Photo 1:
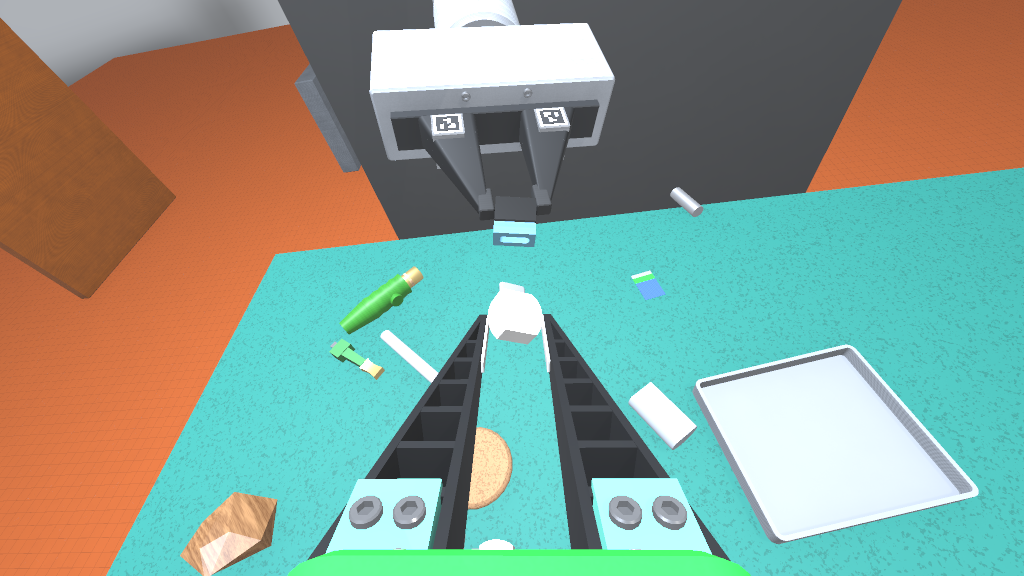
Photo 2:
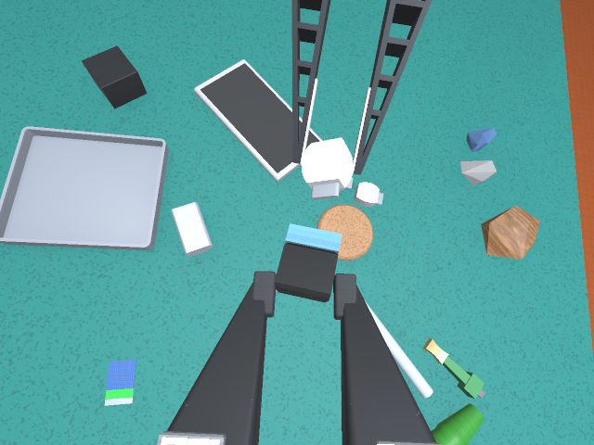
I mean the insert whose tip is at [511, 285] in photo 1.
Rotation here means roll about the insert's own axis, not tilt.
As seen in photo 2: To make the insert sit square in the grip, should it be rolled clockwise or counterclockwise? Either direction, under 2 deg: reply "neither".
clockwise
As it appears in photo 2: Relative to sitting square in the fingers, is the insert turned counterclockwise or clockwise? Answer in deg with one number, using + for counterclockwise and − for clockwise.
+27
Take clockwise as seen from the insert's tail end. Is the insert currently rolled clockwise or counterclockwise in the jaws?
clockwise
